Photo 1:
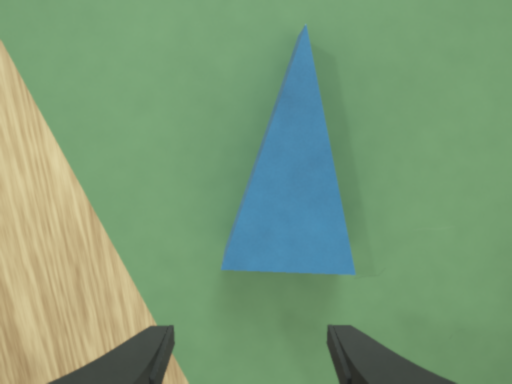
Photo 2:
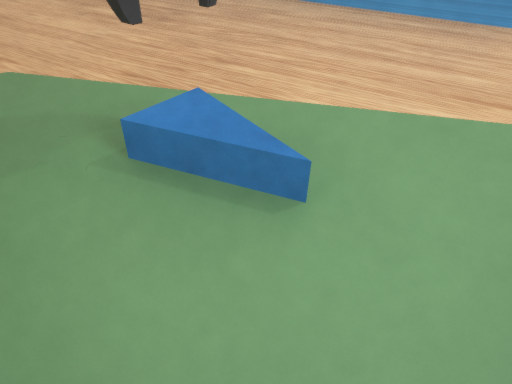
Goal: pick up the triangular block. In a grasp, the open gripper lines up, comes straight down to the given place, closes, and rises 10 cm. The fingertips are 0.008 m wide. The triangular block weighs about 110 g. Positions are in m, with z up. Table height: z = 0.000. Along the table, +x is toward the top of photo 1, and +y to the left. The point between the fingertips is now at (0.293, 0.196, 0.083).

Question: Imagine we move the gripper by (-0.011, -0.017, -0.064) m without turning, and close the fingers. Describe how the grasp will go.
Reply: The fingers miss it, and close on air.

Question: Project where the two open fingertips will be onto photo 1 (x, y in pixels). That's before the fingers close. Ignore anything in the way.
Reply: (229, 283) and (334, 283)
